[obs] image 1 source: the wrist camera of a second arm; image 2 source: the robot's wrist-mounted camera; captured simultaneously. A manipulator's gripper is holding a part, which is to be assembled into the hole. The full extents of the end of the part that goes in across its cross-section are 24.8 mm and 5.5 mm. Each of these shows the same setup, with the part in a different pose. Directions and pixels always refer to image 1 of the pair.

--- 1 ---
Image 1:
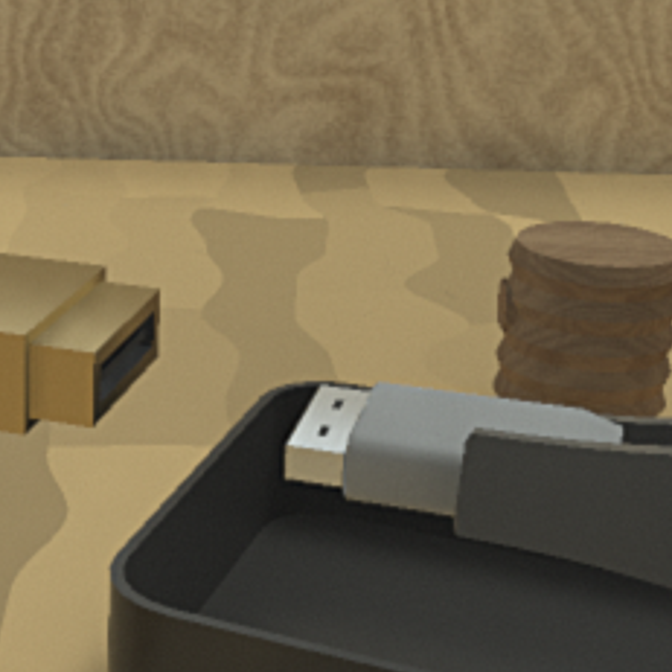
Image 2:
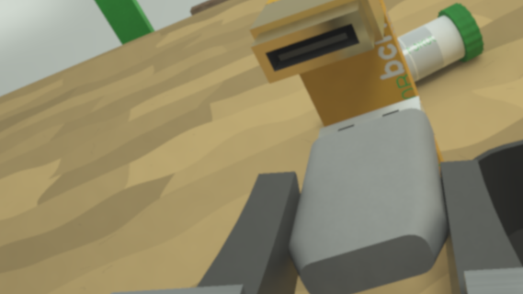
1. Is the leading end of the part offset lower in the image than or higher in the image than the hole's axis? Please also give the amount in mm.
Lower, 7.4 mm
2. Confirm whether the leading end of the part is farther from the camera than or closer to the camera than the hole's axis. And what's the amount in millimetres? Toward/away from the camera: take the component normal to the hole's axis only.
Farther, 17.5 mm
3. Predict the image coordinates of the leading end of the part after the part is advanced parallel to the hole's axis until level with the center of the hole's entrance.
(152, 406)

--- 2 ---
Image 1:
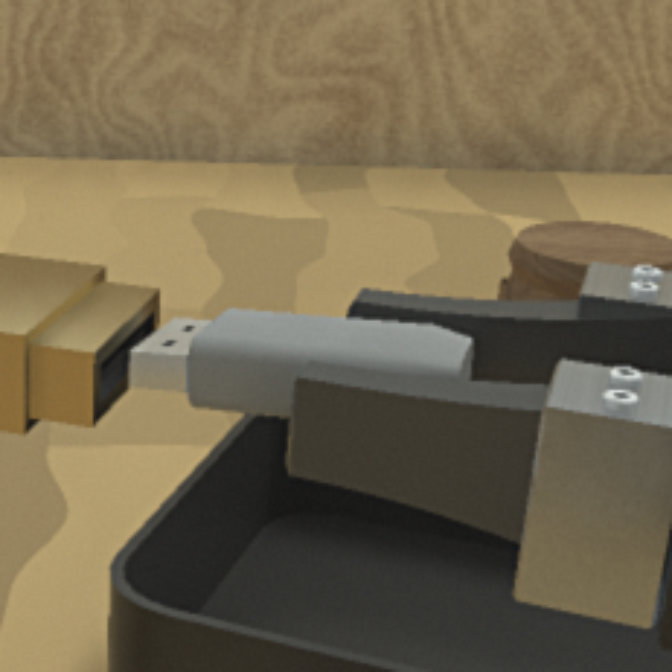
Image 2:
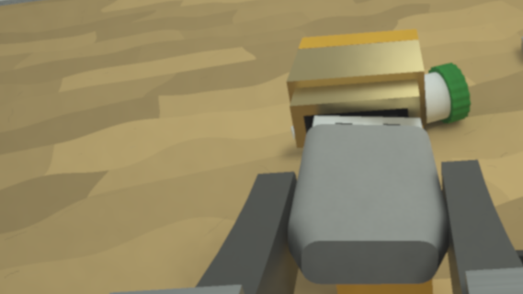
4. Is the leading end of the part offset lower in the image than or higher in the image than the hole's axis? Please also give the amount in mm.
Higher, 1.2 mm
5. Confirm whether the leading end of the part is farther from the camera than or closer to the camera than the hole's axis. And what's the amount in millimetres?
Farther, 2.3 mm
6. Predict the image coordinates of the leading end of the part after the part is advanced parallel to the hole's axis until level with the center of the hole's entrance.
(133, 348)
